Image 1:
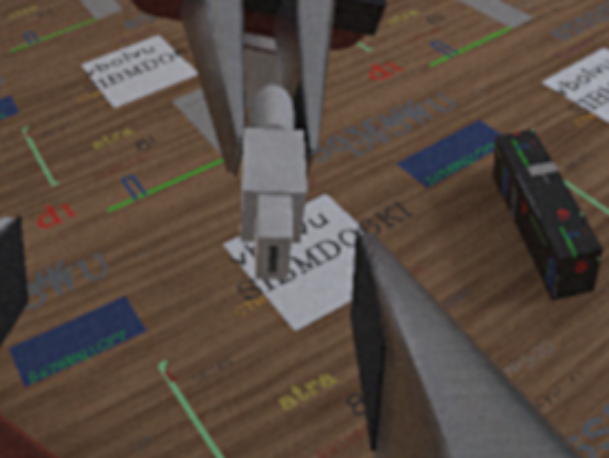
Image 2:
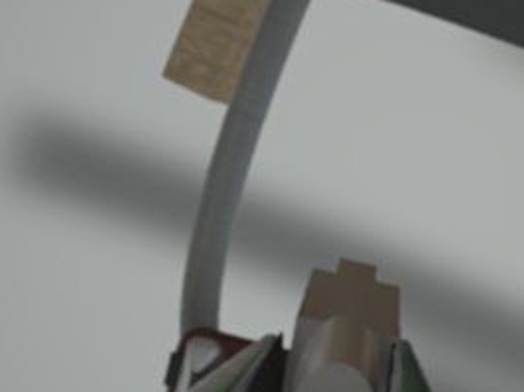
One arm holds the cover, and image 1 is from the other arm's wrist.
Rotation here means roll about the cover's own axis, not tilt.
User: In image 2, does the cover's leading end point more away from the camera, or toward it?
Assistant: away
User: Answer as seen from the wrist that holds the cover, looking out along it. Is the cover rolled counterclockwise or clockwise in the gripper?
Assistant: clockwise
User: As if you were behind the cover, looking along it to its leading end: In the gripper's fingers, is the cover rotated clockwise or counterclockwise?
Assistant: clockwise
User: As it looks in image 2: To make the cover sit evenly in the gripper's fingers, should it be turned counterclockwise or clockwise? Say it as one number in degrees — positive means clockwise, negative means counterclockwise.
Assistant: -11.7
